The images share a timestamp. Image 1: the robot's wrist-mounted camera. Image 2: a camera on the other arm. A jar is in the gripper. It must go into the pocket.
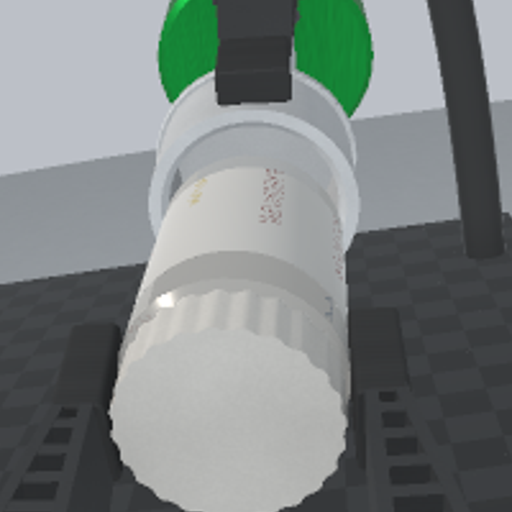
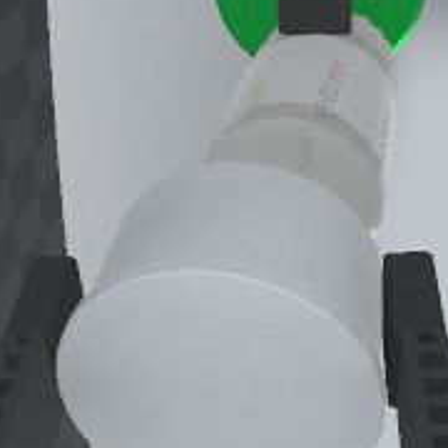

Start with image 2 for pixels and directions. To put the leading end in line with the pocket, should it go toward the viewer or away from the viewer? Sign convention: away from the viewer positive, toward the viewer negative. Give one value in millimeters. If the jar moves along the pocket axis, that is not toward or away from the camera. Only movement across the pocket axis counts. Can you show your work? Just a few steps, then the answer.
Image 2: leading end at [286, 207], pocket at [246, 279]
Image 1: leading end at [252, 236], pocket at [253, 208]
Let g be the gap along the axis, d the offset away from image 2's camera, and s the offset to the right in image 2
s ≈ 4.7 mm
In image 2 it looks 17.1 mm out along the axis: 0.64 g - 0.77 d + 0.02 s = 17.1
In image 1 it looks 0.1 mm across the axis (right is positive): -0.94 d - 0.34 s = 0.1
Solving: g = 24.4 mm, d = -1.8 mm
Answer: 1.8
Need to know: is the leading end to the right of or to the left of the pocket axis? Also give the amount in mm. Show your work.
Leading end at [286, 207], pocket at [246, 279]
Gap along the axis ≈ 24.6 mm
Pushed straight in, it lands at [271, 277]
Its miss has a component of 24.1 px to the right
Scale that way ≈ 5.14 px/mm
Offset = 24.1 / 5.14 = 4.7 mm
Answer: Right, 4.7 mm
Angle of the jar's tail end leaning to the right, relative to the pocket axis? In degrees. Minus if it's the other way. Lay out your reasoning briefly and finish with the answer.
Leading end at [286, 207]
50 mm back along its center line: [317, 106]
If it were straight, that would be at [309, 100]
The difference has a component of 9.3 px to the right
At about 3.84 px/mm, that's 9.3 / 3.84 = 2.4 mm
Its tail end leans asin(2.4 / 50) = 3° that way, so its leading end points to the left
Answer: 3
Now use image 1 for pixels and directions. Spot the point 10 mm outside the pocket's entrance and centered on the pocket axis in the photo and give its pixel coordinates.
[252, 226]
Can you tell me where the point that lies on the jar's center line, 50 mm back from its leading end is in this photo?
[237, 354]
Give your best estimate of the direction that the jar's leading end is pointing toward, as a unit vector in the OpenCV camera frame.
[-0.01, -0.48, 0.88]
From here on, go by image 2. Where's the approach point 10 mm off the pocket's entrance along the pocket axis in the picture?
[254, 248]
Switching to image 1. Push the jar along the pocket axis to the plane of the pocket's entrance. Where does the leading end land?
[255, 190]
